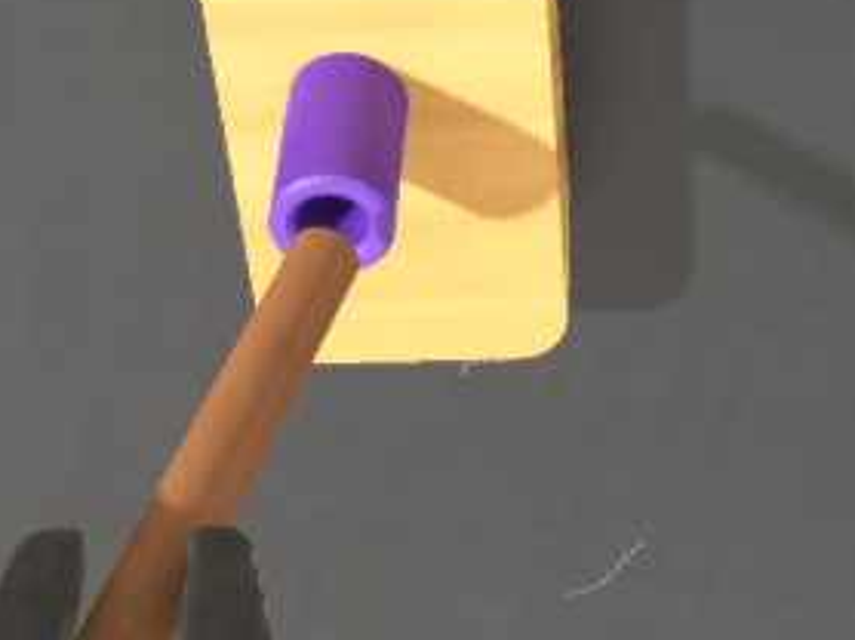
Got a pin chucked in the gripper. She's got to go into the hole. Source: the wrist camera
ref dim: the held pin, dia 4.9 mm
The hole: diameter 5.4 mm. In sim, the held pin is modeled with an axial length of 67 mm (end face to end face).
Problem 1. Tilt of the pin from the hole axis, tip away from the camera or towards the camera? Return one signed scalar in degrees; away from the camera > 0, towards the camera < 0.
3
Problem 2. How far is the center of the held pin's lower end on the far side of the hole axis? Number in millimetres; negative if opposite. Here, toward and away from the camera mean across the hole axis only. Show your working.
Tip at [325, 257], hole at [331, 229]
Gap along the axis ≈ 7.0 mm
Pushed straight in, it lands at [333, 192]
Its miss has a component of 36.5 px towards the camera
Scale that way ≈ 10.98 px/mm
Offset = 36.5 / 10.98 = 3.3 mm
=> -3.3
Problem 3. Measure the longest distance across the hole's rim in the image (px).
76 px
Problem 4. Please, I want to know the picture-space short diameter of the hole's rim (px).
58 px
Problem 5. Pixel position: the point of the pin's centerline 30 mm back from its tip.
[172, 547]
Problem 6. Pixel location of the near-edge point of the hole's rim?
[335, 199]
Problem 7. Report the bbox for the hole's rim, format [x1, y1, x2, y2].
[293, 199, 369, 258]
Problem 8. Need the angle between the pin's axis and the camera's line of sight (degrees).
40 degrees
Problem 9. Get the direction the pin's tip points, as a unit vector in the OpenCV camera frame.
[0.26, -0.61, 0.75]
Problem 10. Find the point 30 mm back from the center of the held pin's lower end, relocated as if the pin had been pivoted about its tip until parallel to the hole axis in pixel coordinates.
[281, 586]
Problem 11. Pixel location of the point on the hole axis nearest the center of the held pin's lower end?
[322, 294]
